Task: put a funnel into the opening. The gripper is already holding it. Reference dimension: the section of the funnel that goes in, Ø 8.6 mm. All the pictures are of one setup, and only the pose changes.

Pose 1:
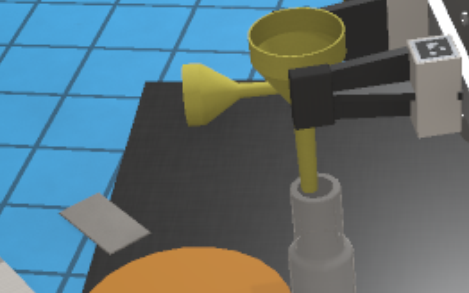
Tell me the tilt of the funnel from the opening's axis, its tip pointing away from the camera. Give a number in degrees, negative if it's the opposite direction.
0
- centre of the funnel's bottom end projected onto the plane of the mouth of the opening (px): (309, 188)

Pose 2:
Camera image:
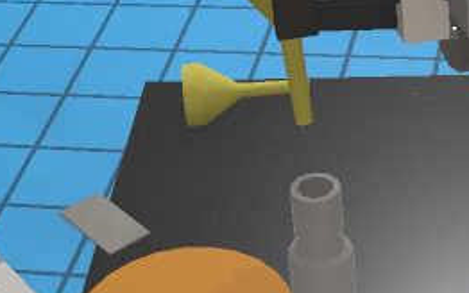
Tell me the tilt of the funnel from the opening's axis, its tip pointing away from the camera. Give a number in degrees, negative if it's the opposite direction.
-5
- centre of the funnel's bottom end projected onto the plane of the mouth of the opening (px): (309, 180)

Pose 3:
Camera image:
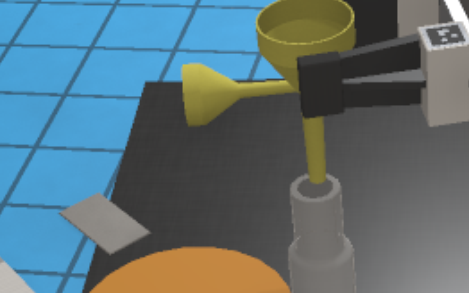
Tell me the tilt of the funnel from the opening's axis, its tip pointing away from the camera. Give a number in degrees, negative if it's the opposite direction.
0
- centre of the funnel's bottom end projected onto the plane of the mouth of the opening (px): (319, 194)

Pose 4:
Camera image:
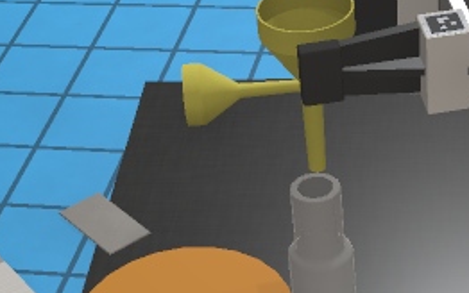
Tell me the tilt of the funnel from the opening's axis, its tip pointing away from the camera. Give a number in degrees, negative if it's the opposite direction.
0
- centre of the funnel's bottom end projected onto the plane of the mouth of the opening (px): (319, 186)

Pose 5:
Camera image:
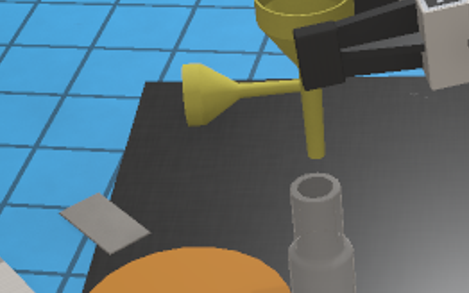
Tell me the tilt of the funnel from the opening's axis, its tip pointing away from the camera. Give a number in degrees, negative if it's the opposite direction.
0
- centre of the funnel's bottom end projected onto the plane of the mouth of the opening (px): (319, 191)

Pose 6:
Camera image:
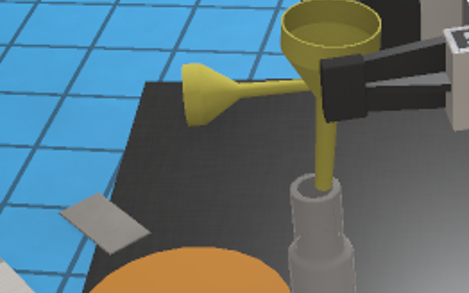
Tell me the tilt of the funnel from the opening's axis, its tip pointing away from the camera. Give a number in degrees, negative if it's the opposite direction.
0
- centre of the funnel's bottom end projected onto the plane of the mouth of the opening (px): (325, 209)
